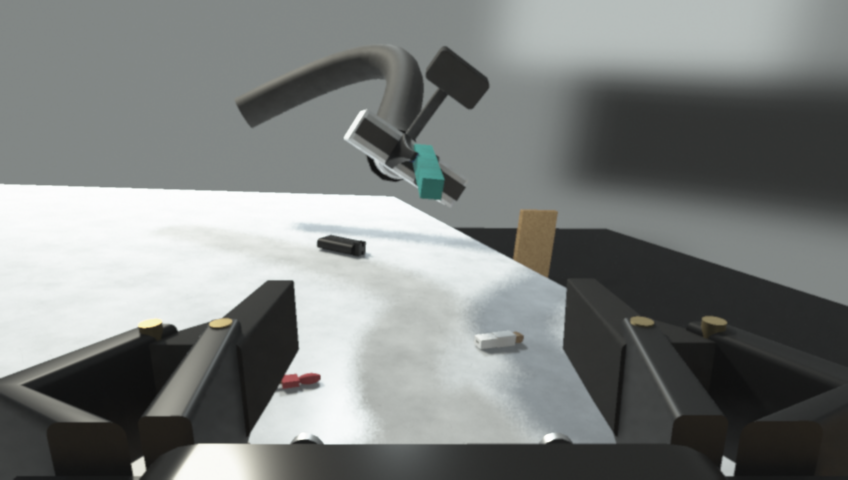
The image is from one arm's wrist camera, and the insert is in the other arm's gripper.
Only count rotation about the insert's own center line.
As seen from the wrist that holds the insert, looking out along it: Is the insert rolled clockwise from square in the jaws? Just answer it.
yes
